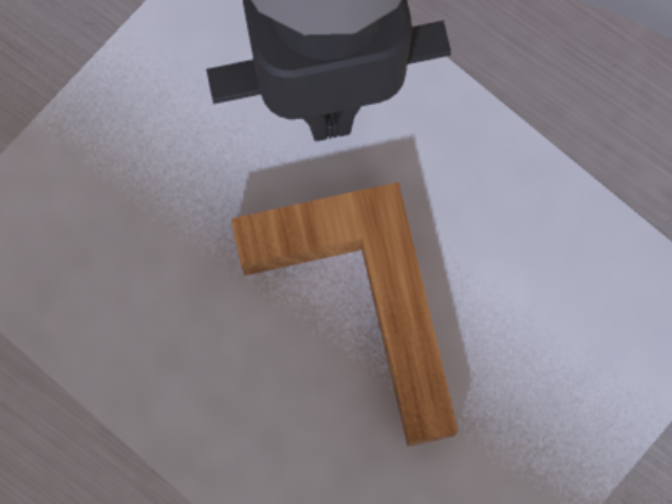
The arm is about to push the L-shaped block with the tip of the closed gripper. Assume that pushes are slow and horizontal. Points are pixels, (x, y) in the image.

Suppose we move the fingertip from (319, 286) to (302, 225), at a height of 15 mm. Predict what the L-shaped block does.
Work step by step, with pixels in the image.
In the image, it goes mostly up.
The center of mass is at (368, 288).
The push's line passes left of the center of mass.
Pushing up, left of the center of mass, turns it clockwise.
Answer: It slides, and turns clockwise by about 5° (seen from above).
